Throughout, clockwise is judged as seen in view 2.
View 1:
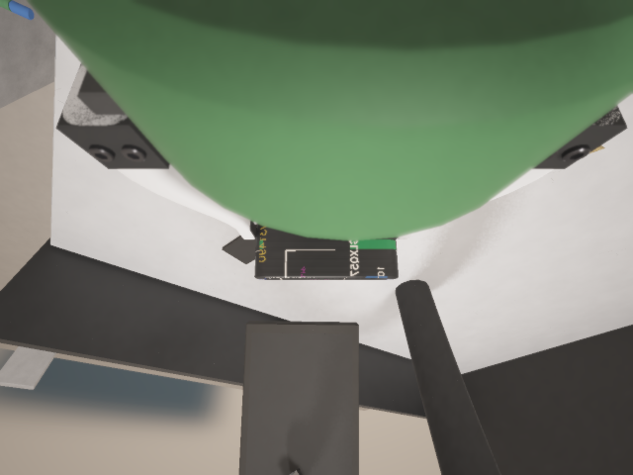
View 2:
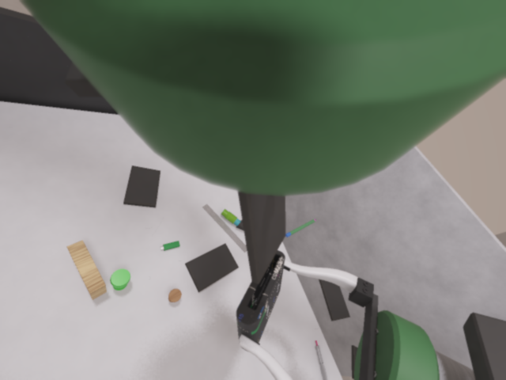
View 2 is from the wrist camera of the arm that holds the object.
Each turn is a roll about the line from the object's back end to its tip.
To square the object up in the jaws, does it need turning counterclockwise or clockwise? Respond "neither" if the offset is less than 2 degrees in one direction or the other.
counterclockwise
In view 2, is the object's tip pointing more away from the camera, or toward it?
away
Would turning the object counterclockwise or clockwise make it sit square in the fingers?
counterclockwise
